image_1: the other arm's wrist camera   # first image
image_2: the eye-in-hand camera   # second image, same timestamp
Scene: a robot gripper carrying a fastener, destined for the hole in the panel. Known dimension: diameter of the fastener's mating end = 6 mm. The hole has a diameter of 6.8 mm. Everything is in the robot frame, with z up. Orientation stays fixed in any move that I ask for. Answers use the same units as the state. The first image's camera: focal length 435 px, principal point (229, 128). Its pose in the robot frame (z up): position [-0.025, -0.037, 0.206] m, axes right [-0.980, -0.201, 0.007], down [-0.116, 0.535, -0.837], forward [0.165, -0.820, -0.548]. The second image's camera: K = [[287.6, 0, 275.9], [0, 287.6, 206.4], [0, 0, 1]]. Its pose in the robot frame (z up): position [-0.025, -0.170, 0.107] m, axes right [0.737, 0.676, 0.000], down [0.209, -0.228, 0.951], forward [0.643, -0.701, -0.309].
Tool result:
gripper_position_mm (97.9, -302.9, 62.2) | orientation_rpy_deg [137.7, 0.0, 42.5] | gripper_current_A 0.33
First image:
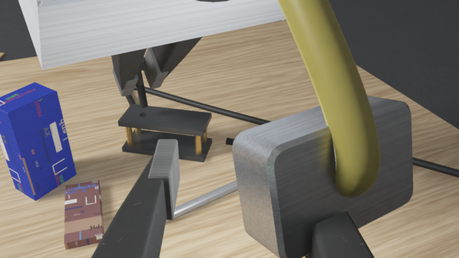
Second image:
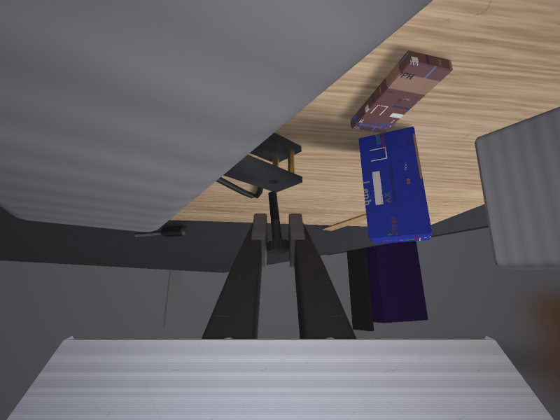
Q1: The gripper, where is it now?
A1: (97.9, -302.9, 62.2)

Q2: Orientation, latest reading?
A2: [137.7, 0.0, 42.5]
